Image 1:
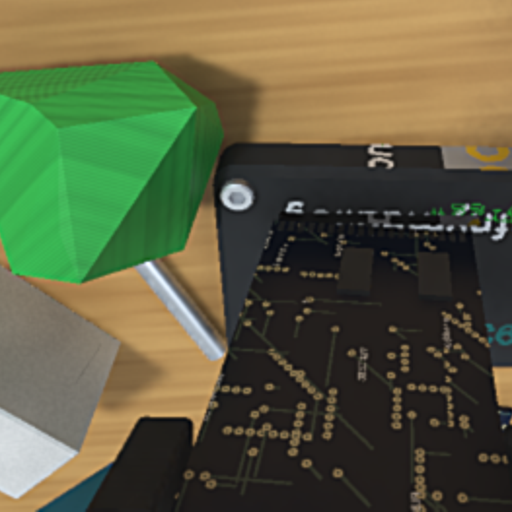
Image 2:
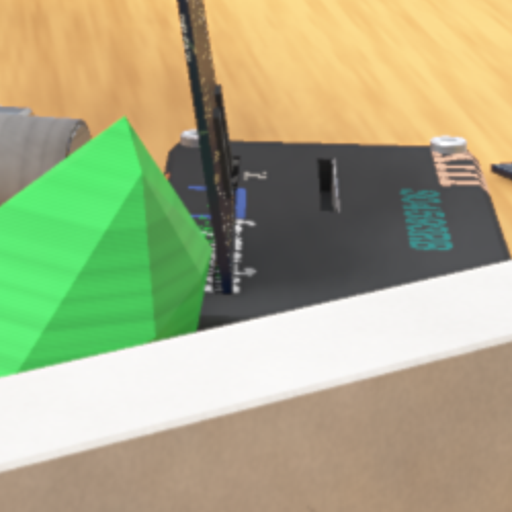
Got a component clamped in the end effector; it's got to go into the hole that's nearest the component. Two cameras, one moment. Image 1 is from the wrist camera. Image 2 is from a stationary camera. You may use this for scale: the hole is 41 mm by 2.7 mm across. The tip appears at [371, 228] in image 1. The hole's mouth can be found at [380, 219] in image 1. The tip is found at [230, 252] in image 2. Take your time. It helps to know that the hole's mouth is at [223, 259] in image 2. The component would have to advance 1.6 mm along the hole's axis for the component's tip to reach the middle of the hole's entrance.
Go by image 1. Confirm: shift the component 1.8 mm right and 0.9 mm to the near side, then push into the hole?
No. Tilt the component's tail end 3° right and 10° to the far side, pivoting on its tip. Then make that move, and slide it straight in.
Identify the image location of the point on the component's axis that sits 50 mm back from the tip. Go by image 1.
[352, 425]
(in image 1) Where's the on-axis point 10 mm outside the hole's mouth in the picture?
[381, 254]
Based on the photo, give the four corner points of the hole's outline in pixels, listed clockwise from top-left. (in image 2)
[217, 227], [234, 228], [230, 294], [211, 293]
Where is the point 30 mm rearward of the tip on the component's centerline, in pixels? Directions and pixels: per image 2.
[200, 64]
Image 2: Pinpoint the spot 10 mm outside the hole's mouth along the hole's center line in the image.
[224, 196]
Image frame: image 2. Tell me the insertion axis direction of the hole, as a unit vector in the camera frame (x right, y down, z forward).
[0.01, 0.98, 0.20]
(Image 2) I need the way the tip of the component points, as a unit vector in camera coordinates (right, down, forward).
[0.18, 0.96, 0.23]
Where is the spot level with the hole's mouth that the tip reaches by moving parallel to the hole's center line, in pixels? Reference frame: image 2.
[229, 262]
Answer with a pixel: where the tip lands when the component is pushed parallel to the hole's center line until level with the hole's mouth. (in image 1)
[371, 223]
